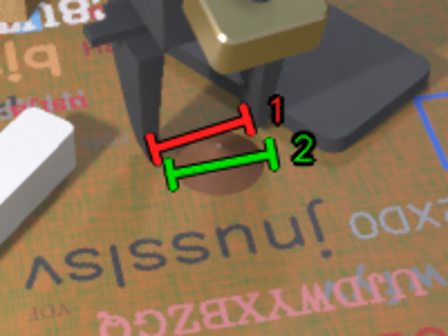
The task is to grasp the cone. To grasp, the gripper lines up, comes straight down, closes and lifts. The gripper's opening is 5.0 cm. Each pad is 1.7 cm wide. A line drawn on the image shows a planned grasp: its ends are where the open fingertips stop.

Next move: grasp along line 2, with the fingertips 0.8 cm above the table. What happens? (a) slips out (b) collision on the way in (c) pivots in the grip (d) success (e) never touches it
a
